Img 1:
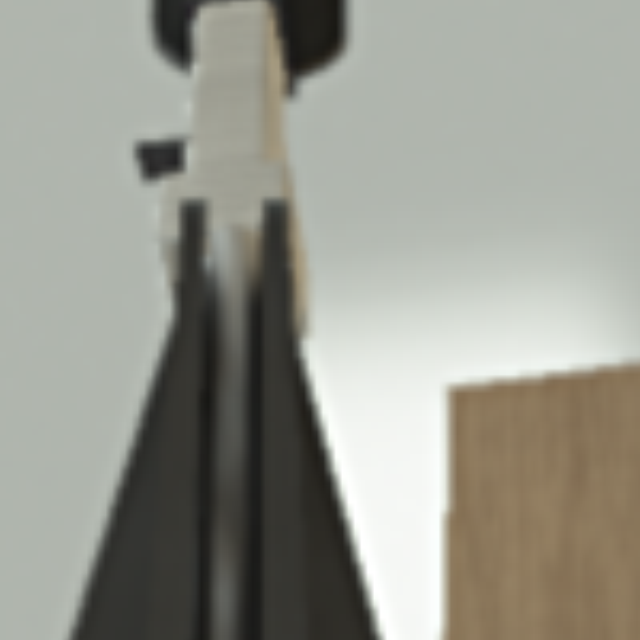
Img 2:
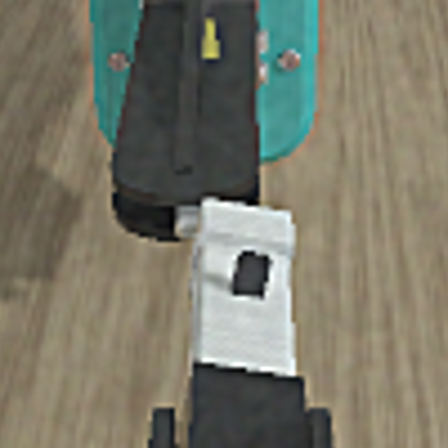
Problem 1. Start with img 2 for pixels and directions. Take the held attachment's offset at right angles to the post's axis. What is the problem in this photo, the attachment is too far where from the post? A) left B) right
B

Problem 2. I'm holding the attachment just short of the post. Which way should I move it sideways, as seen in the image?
Left.

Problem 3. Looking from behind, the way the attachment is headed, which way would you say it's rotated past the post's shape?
Clockwise.

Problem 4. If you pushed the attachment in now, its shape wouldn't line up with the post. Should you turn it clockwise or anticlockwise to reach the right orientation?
Turn it anticlockwise.
